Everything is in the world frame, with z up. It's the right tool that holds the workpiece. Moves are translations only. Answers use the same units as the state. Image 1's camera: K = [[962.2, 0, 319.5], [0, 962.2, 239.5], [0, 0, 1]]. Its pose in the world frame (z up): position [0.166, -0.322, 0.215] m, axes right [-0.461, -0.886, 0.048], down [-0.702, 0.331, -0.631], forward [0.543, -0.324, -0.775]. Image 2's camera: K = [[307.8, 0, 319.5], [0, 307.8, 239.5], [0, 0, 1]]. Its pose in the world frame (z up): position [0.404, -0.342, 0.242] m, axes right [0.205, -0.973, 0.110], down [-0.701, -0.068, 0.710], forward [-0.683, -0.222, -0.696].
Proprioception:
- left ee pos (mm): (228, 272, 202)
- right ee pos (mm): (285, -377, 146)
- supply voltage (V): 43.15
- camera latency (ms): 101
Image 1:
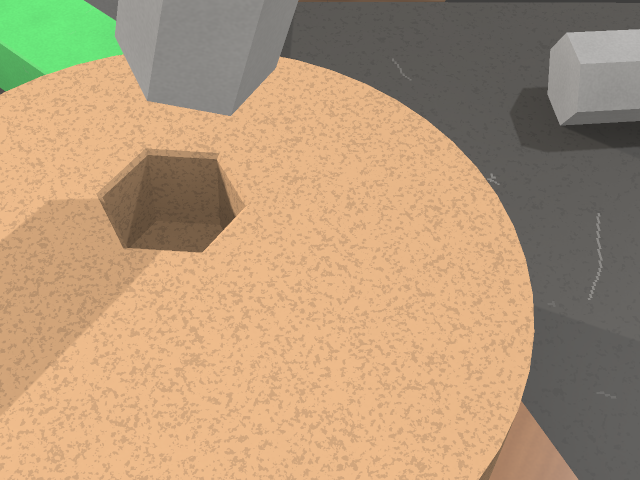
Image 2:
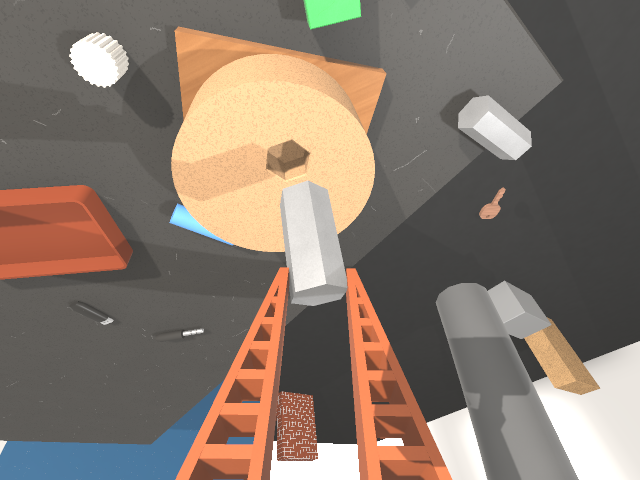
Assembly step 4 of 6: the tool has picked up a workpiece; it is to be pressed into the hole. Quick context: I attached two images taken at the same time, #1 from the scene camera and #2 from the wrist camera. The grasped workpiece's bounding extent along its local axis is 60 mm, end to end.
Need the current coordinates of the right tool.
(285, -377, 146)

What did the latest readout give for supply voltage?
43.15 V

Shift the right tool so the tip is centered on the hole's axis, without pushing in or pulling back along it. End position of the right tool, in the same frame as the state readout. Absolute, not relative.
(285, -370, 146)
